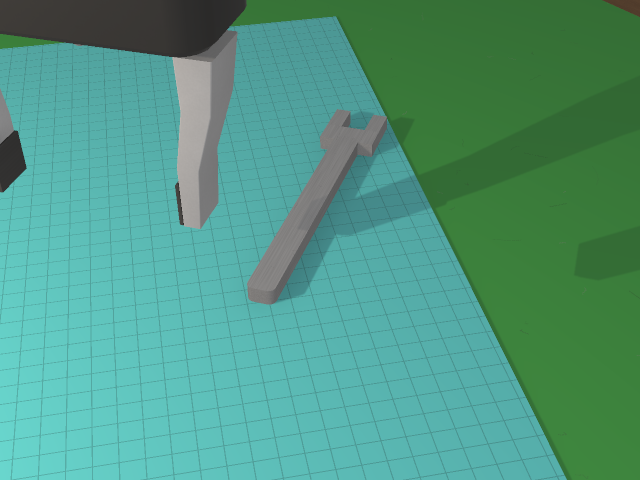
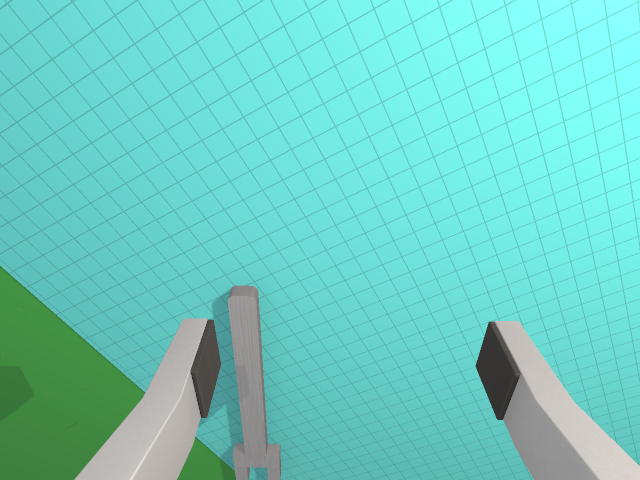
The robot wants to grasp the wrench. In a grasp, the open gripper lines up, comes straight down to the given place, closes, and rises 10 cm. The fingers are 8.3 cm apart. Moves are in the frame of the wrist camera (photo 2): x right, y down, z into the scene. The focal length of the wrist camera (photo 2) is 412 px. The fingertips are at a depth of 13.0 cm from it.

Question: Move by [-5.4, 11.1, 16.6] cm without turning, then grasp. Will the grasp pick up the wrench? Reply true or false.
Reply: true
